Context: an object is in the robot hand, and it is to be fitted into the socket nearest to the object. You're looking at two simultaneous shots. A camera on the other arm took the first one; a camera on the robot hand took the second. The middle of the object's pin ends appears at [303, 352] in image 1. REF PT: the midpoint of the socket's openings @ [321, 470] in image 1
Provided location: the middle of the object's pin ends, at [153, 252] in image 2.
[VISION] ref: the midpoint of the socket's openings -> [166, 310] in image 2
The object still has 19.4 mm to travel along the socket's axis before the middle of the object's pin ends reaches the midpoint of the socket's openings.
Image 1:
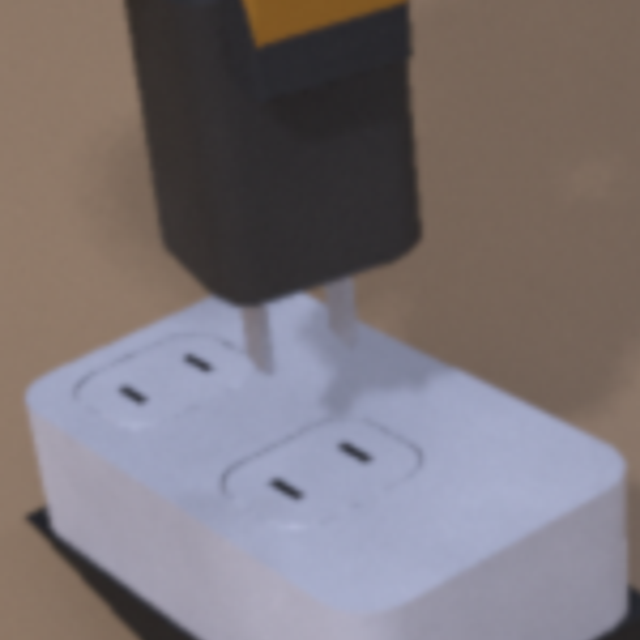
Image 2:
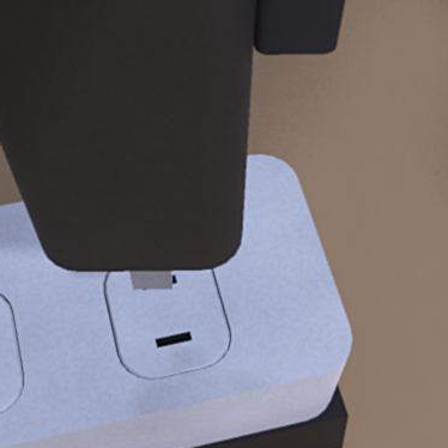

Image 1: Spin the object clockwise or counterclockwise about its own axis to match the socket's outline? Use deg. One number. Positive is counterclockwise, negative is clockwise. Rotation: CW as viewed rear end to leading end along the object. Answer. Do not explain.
13

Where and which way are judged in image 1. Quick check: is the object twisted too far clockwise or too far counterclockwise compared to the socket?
clockwise

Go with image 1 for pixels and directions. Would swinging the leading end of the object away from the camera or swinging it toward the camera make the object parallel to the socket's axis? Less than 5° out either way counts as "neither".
neither

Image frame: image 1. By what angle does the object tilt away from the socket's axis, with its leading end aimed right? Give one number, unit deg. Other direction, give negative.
0

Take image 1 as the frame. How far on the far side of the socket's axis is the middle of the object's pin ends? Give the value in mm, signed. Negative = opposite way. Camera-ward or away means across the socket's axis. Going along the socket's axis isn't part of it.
0.6

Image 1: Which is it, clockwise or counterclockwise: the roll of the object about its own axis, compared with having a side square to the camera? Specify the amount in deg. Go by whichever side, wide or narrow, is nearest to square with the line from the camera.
Counterclockwise, 22°
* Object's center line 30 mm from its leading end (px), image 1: [279, 154]
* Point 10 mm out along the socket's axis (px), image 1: [314, 411]
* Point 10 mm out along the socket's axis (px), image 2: [162, 282]
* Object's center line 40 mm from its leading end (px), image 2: [123, 41]
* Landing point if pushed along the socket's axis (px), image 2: [162, 312]
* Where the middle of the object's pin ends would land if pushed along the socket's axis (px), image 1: [317, 469]
